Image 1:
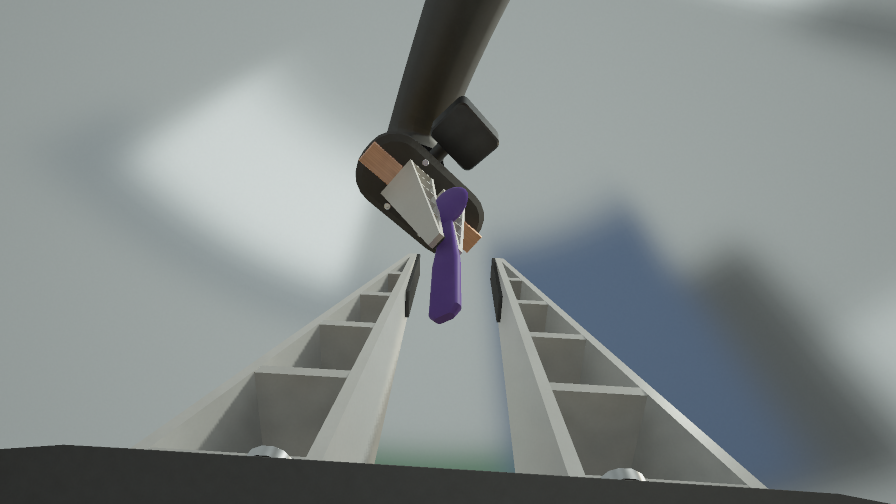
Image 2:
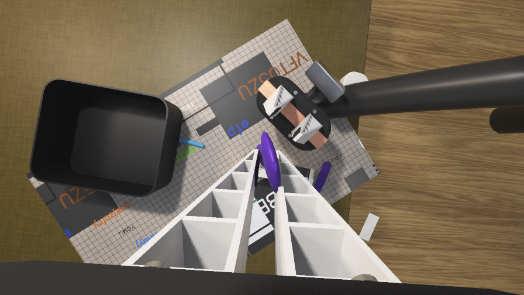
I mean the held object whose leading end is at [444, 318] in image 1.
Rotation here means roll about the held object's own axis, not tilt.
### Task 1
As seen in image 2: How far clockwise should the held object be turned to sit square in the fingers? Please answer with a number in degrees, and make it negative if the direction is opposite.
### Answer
15

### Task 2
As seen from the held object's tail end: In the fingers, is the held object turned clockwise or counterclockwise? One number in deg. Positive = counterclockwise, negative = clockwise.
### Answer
15

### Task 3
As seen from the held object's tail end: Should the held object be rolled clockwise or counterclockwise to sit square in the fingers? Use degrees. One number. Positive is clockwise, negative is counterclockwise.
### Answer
15
